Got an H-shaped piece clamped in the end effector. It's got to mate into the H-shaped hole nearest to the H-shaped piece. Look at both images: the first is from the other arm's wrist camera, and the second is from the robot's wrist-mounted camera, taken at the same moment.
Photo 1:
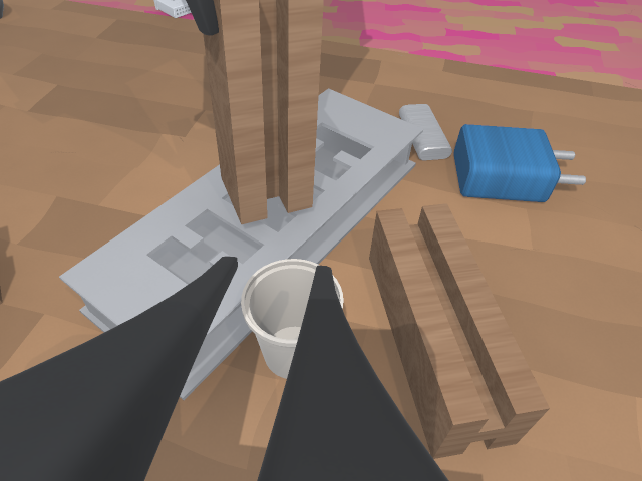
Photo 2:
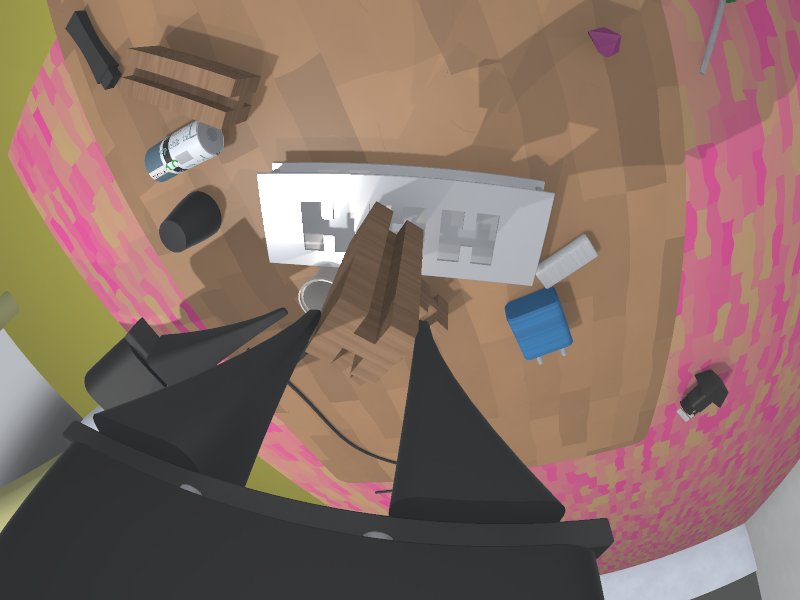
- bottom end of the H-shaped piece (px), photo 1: [265, 192]
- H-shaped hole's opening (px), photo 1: [273, 194]
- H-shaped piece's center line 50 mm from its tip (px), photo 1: [261, 76]
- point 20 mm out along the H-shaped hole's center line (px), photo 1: [271, 156]
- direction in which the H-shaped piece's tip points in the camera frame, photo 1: [-0.05, 0.68, 0.73]
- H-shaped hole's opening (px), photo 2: [396, 232]
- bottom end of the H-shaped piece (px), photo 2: [385, 236]
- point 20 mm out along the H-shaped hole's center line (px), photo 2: [391, 249]
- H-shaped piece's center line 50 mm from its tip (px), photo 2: [372, 288]
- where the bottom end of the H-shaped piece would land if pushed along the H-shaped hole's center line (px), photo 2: [387, 232]
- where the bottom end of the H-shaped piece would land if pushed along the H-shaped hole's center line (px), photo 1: [266, 201]
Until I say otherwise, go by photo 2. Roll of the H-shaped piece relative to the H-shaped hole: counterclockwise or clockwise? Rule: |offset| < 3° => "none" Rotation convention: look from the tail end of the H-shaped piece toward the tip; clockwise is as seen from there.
clockwise
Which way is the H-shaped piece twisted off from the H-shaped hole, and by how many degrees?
Clockwise, 30°
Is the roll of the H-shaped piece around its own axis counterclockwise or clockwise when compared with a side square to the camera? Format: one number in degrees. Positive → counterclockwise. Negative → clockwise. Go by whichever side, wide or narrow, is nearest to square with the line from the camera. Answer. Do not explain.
-18
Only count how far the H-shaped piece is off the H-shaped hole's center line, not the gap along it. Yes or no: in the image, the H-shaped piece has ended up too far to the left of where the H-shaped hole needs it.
Yes
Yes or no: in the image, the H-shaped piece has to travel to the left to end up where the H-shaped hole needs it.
No
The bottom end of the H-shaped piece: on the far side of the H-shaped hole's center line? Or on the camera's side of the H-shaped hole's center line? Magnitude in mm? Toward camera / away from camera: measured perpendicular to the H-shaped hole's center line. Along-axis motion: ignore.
far side, 2 mm
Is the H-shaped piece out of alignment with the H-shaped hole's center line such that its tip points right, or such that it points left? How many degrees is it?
left, 2°
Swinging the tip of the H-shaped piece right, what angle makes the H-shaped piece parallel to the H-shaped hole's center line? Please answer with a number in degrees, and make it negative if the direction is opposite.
2
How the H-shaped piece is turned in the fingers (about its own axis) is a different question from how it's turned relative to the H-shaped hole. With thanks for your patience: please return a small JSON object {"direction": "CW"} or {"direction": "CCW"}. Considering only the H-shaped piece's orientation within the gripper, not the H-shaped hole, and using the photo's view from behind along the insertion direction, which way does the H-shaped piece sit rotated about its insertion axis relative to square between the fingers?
{"direction": "CW"}
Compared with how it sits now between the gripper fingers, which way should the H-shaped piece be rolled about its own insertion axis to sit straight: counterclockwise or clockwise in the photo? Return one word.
counterclockwise
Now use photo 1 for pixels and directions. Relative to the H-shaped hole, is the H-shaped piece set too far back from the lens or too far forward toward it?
Too far forward toward the lens, 4 mm.
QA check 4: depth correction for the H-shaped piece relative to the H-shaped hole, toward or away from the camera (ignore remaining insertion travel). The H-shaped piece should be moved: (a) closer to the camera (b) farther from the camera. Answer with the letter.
b
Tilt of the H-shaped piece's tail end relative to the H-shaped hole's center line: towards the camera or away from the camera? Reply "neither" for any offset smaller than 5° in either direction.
neither
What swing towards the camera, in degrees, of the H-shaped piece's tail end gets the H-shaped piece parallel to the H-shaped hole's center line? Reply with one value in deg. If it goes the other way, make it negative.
1
